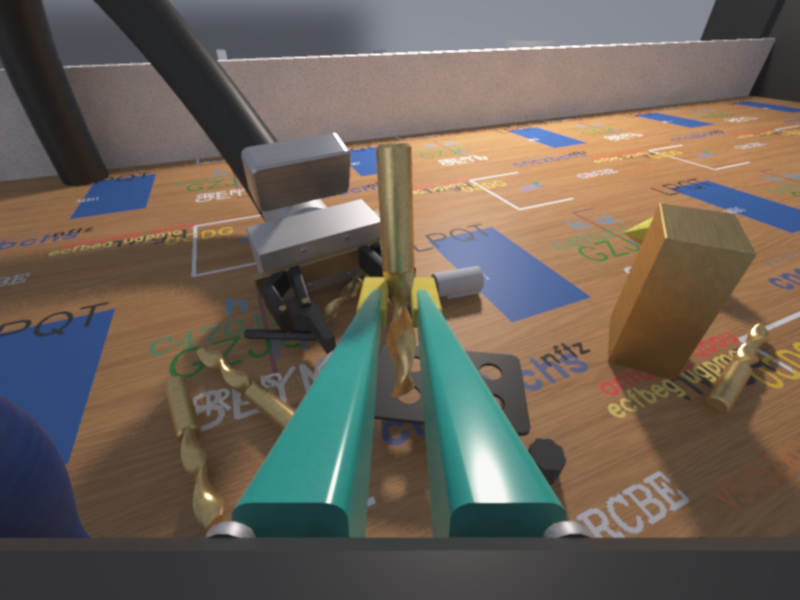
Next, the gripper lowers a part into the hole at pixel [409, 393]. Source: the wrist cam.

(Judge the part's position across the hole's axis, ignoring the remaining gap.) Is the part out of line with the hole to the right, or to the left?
left
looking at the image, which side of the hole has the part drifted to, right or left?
left
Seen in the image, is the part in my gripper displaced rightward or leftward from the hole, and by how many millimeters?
Leftward, 2.8 mm
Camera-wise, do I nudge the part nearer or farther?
farther
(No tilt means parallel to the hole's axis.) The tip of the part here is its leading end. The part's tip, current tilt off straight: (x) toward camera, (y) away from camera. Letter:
x
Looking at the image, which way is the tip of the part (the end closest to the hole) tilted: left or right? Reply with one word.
right
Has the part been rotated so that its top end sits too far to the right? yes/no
no
